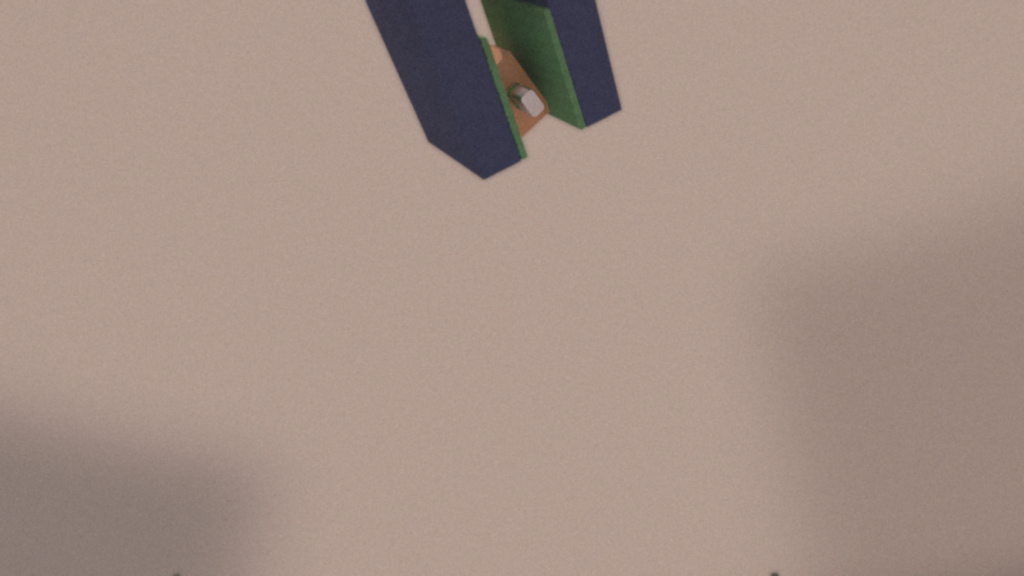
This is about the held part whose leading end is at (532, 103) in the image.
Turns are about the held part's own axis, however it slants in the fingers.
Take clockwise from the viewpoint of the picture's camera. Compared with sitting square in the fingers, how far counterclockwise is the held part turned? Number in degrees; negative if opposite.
17.9
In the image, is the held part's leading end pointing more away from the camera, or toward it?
Toward
